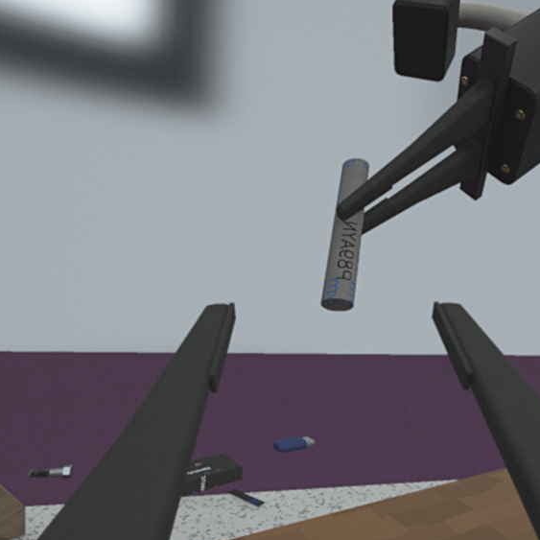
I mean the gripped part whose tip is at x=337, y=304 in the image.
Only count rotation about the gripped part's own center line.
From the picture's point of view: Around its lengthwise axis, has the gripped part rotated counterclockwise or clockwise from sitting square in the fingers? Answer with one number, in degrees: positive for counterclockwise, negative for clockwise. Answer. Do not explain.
+5

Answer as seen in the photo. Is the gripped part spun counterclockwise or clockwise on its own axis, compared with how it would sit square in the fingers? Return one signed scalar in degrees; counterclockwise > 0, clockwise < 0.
+5
